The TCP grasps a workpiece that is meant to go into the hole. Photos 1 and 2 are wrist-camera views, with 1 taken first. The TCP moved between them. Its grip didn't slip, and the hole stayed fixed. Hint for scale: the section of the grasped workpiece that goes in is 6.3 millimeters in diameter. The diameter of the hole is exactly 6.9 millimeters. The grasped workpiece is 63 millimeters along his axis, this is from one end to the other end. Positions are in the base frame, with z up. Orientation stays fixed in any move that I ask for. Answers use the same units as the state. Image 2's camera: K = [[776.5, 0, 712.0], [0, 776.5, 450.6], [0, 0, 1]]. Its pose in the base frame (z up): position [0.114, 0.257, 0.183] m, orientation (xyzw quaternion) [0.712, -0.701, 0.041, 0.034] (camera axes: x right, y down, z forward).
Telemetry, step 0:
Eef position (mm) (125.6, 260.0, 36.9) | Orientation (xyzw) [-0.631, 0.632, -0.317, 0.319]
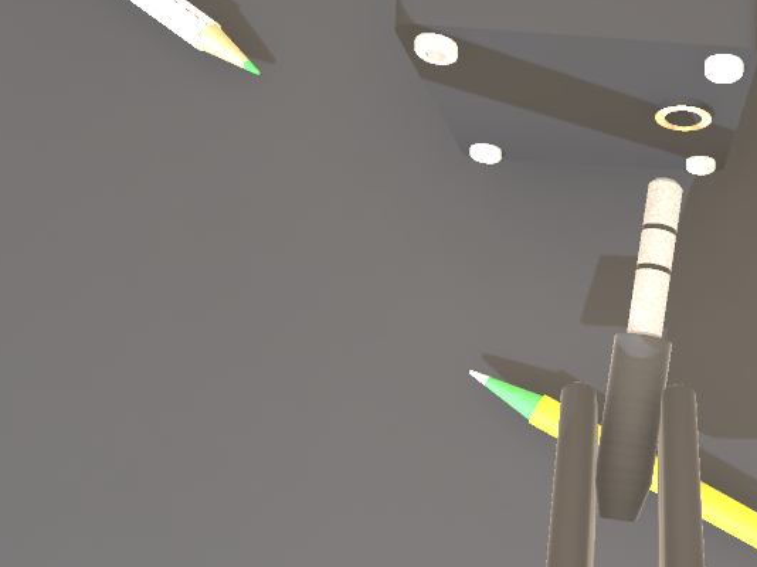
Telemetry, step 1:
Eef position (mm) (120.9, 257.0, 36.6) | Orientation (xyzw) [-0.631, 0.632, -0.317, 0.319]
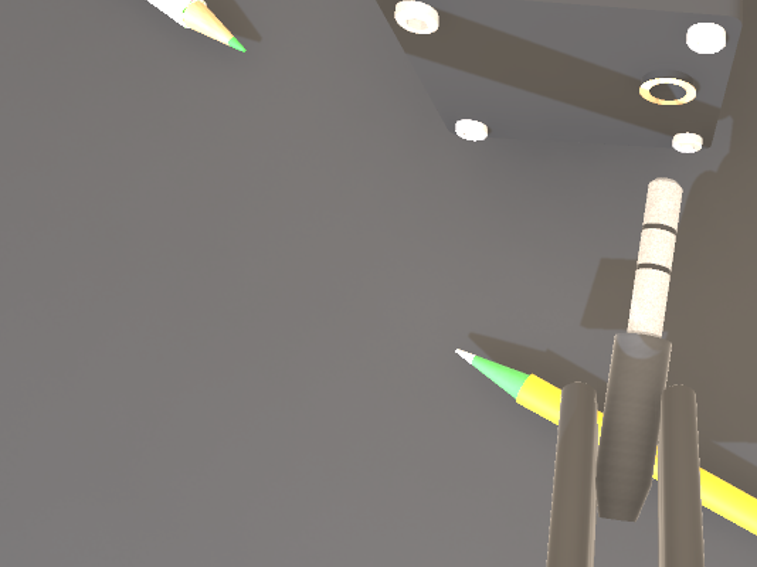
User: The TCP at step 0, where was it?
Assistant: (125.6, 260.0, 36.9)
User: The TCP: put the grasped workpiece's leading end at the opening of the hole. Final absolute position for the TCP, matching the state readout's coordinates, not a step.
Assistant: (137.6, 257.0, 37.2)
